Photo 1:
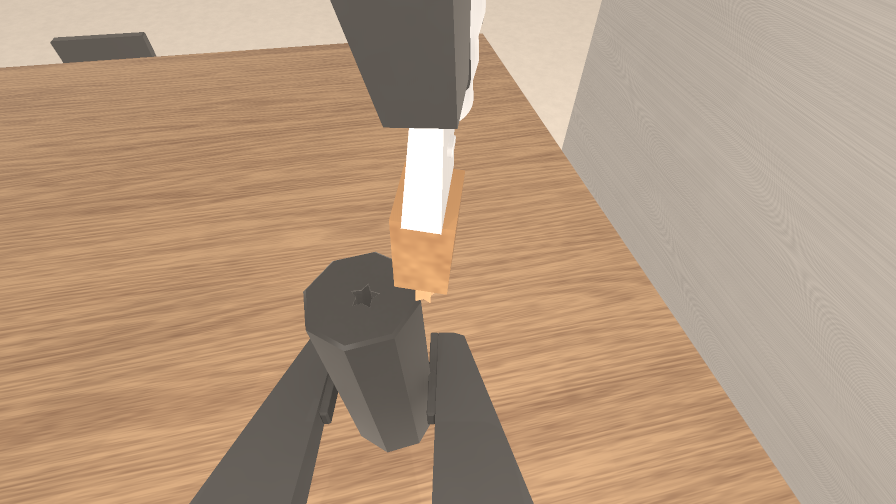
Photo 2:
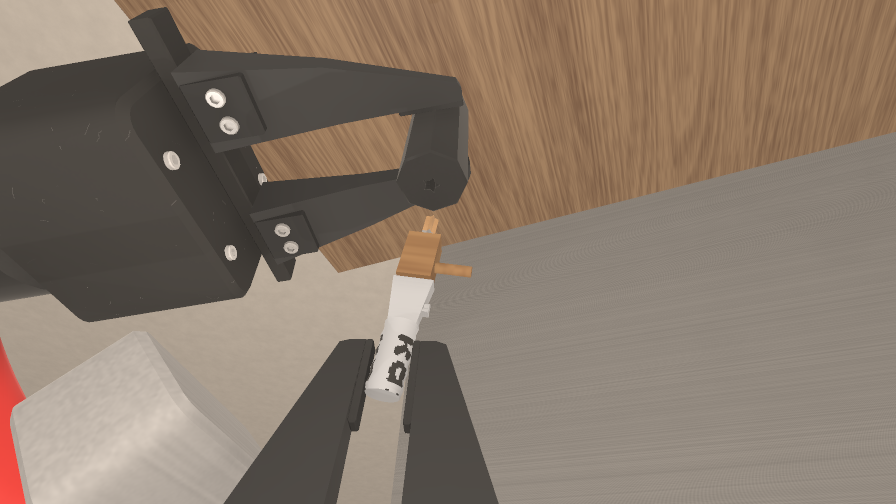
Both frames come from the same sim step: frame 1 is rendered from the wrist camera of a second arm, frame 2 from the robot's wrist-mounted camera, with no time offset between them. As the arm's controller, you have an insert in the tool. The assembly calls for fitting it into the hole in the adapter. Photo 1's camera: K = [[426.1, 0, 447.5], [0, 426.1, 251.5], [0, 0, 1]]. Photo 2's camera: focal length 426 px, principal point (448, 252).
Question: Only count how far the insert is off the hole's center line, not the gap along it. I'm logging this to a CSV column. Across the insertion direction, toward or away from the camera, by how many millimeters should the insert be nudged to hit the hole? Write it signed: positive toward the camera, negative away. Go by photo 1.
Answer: -4
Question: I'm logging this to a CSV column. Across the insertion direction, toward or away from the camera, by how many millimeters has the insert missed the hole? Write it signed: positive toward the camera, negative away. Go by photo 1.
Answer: 4
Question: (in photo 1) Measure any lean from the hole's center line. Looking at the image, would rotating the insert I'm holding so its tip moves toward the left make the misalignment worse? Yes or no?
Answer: Yes
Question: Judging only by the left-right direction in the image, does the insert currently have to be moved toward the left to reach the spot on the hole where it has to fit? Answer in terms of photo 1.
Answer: Yes
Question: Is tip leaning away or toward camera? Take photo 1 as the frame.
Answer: away
